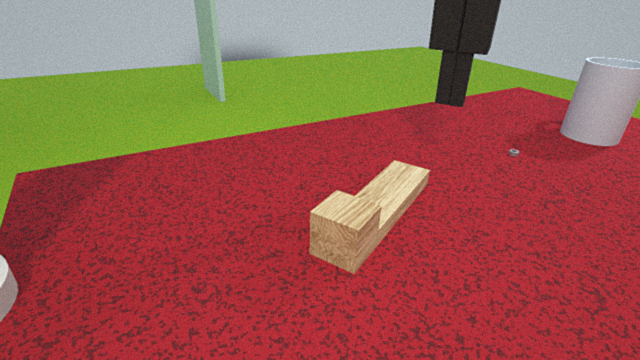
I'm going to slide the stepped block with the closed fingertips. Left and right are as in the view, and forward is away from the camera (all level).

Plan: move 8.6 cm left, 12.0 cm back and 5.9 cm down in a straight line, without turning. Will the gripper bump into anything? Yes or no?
Yes
